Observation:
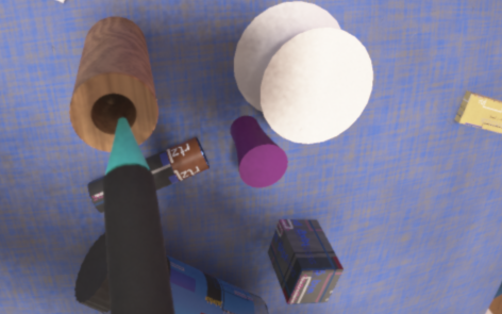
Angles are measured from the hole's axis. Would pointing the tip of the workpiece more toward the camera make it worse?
Yes
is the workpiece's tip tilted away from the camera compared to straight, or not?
no
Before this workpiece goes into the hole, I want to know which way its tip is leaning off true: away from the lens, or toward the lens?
Toward the lens
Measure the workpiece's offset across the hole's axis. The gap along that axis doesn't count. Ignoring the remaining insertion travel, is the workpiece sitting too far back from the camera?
Yes.
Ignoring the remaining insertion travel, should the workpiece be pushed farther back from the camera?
No.
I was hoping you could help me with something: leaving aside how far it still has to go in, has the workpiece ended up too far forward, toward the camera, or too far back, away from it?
back
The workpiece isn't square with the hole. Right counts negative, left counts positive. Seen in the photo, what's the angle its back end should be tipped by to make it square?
3°
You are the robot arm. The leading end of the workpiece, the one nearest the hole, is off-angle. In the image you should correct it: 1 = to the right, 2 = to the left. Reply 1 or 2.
1
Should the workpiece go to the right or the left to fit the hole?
It should go to the left.
